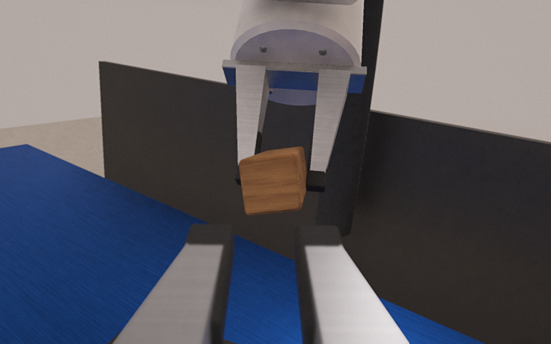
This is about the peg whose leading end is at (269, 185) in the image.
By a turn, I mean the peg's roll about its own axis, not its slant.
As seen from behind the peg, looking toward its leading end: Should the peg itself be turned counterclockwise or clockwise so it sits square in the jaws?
Counterclockwise
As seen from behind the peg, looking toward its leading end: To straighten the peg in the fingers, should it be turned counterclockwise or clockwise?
Counterclockwise
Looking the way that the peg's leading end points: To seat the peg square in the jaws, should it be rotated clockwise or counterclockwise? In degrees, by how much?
Counterclockwise, 11.5°
